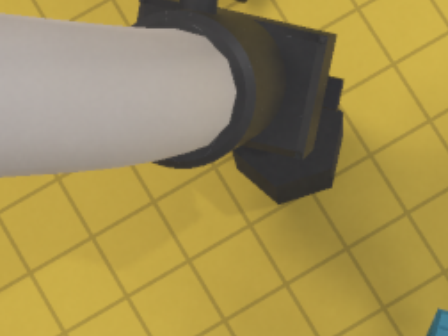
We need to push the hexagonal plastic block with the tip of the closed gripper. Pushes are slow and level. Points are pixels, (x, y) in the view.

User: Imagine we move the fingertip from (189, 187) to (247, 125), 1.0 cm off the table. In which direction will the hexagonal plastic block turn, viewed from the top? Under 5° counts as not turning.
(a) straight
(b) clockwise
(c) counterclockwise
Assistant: b
